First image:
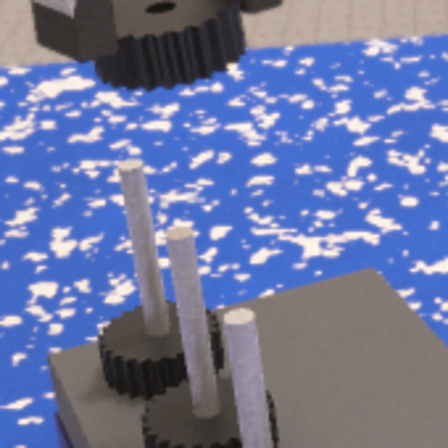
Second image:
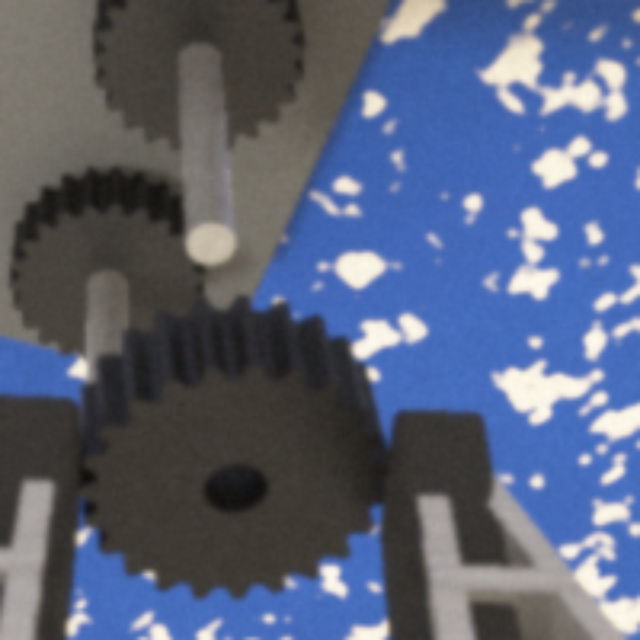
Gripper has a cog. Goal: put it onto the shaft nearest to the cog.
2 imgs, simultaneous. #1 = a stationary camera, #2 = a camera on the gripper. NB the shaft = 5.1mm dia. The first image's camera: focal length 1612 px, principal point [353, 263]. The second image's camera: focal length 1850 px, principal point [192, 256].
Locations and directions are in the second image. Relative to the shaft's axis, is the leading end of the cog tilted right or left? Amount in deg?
Left, 3°

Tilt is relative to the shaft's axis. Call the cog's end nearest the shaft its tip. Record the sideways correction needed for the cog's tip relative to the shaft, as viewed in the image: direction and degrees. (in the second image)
Right, 3°

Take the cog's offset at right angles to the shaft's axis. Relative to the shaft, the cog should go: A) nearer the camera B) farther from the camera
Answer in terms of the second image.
B

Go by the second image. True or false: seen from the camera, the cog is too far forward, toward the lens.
True

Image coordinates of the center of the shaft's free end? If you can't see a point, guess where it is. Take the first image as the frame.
[179, 232]

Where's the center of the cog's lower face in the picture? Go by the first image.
[171, 59]

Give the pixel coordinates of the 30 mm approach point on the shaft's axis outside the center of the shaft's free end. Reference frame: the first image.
[154, 78]

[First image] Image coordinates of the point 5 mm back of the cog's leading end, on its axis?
[165, 31]

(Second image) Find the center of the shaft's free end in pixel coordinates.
[210, 244]

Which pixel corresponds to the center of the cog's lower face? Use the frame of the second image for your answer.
[225, 415]

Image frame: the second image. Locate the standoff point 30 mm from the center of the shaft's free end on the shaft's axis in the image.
[222, 433]

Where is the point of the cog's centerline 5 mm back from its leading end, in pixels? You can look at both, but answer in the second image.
[230, 453]

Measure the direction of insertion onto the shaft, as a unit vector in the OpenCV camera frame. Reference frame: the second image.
[-0.03, -0.57, 0.82]

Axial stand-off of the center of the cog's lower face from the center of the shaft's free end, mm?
34.7 mm

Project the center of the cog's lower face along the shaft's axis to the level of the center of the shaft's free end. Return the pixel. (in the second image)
[210, 194]

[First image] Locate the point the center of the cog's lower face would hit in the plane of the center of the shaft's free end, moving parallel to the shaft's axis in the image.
[199, 242]

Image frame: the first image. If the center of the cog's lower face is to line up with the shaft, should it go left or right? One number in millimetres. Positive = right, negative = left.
-3.3
